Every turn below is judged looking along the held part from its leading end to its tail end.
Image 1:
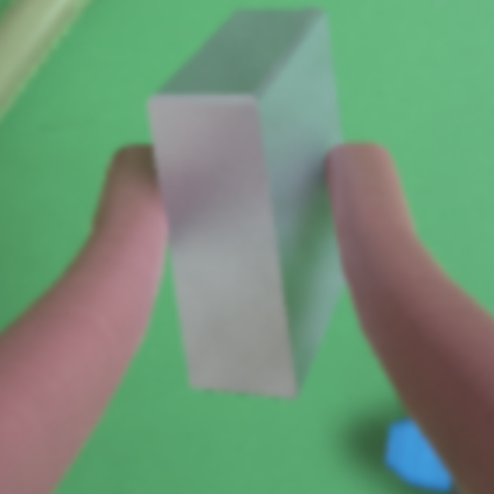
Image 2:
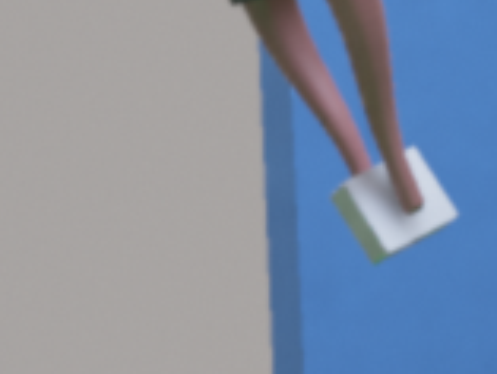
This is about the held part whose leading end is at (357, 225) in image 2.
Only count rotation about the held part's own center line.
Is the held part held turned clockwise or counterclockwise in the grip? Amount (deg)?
Counterclockwise, 18°

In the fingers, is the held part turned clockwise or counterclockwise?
Counterclockwise

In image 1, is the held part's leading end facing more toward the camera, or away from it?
Away

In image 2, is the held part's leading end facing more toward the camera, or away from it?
Toward
